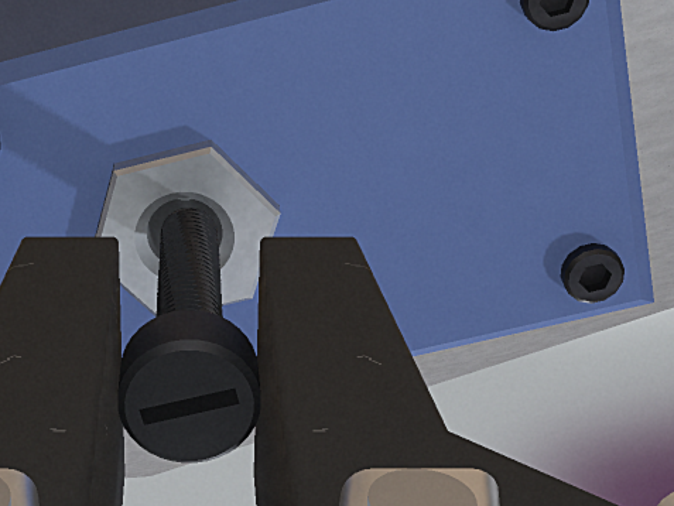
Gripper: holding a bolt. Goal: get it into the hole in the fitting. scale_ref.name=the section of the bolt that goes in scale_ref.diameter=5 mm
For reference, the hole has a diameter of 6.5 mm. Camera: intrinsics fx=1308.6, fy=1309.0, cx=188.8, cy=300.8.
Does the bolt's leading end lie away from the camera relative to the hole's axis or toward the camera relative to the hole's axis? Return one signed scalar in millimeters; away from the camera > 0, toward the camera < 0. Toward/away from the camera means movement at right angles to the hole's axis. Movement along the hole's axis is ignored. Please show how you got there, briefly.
Tip at (189, 233), hole at (184, 238)
Gap along the axis ≈ 0.1 mm
Pushed straight in, it lands at (189, 232)
Its miss has a component of 6.0 px toward the camera
Scale that way ≈ 10.78 px/mm
Offset = 6.0 / 10.78 = 0.6 mm
So: -0.6

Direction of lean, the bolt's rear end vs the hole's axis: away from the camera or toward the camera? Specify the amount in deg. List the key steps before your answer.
If it were straight, the bolt would be seen about 24° from end-on
It's seen about 24° from end-on
Its rear end leans 24 - 24 = 0°
So: 0 degrees

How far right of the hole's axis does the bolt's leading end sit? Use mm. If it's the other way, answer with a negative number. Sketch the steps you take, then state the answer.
Tip at (189, 233), hole at (184, 238)
Gap along the axis ≈ 0.1 mm
Pushed straight in, it lands at (189, 232)
Its miss has a component of 4.7 px right
Scale that way ≈ 11.78 px/mm
Offset = 4.7 / 11.78 = 0.4 mm
So: 0.4

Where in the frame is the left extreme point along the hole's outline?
(146, 238)

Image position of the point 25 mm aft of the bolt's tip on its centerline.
(189, 383)

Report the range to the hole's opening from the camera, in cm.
11.1 cm

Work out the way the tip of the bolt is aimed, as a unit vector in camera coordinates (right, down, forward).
[0.00, -0.45, 0.89]

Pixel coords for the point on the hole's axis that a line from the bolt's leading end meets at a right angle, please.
(184, 239)
